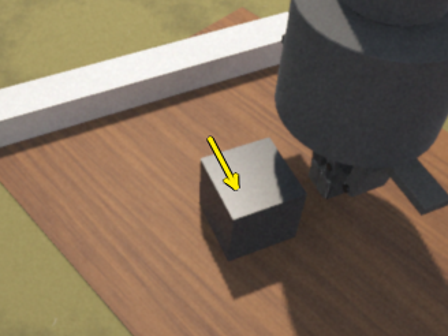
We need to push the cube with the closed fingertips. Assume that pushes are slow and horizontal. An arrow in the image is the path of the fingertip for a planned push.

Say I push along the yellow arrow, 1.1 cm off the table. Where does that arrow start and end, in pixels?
From (210, 138) to (236, 187)

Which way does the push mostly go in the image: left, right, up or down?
down

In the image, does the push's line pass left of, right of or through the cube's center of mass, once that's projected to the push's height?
Through it

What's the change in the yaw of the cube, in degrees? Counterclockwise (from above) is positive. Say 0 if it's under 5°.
0
